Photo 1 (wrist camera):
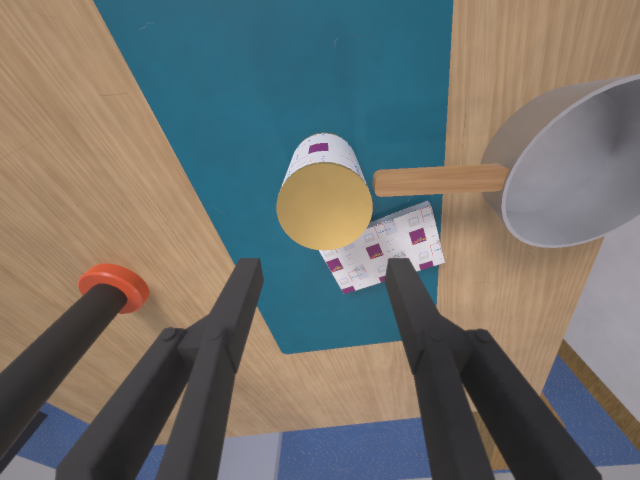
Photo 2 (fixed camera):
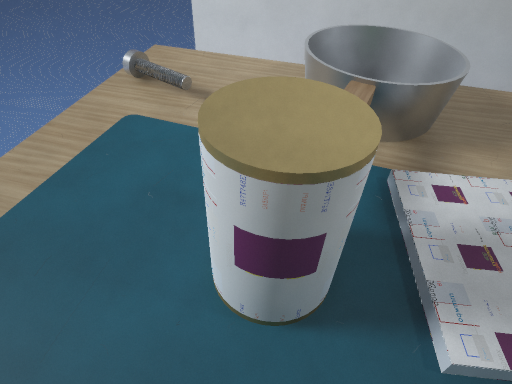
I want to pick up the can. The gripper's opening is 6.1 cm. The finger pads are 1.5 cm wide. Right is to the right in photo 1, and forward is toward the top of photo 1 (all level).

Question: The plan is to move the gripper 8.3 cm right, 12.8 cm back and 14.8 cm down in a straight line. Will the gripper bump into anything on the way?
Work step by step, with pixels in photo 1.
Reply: Path of the gripper's tip: [323, 270] to [387, 271]
Height above the table: 18.8 cm to 4.0 cm
Nothing is in the way.
Answer: No
